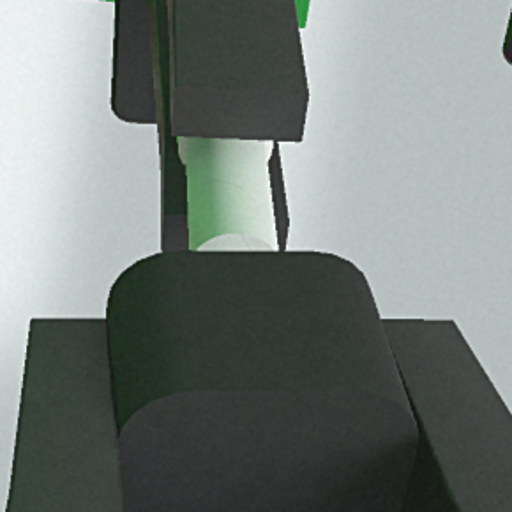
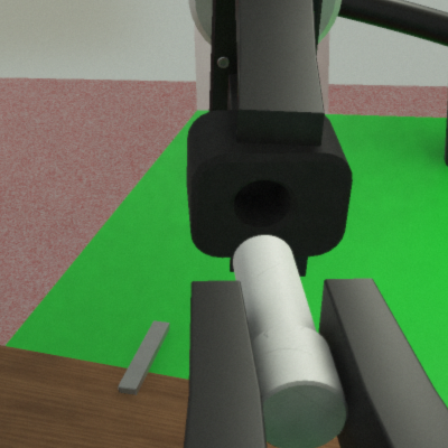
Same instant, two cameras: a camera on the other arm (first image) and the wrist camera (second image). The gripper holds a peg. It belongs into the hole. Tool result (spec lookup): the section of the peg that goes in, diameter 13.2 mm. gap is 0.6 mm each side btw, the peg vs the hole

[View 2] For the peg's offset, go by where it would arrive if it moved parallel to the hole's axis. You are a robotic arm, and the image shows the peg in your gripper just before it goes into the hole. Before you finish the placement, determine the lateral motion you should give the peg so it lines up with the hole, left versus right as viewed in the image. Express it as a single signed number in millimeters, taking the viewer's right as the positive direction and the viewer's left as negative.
+2.6 mm
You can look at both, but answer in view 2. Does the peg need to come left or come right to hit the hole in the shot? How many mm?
Right, 2.6 mm
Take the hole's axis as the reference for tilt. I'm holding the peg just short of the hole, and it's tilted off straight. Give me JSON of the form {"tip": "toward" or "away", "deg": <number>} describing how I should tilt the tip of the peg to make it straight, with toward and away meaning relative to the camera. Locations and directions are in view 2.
{"tip": "toward", "deg": 4}
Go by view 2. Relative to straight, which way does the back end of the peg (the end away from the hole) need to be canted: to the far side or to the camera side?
Far side
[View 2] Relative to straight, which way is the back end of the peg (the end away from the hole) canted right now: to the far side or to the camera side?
Camera side
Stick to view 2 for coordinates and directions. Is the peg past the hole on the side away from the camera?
No
